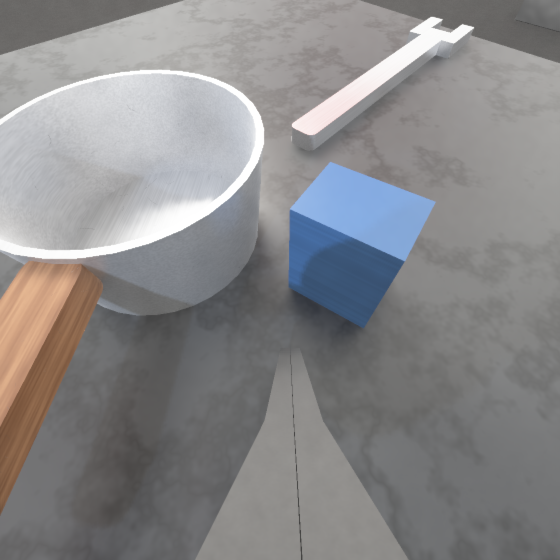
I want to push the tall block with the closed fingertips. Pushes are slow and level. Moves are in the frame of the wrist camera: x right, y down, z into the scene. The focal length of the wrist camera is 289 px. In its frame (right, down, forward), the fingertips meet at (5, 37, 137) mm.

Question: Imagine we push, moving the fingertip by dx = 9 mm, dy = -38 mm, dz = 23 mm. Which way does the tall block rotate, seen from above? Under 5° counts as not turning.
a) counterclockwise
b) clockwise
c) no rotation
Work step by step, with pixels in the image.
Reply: The push goes from (290, 357) to (304, 277).
In the image, it goes mostly up.
The center of mass is at (348, 252). Projected to the push's height, it's at (340, 277).
The push's line passes left of the center of mass.
Pushing up, left of the center of mass, turns it clockwise.
Answer: b
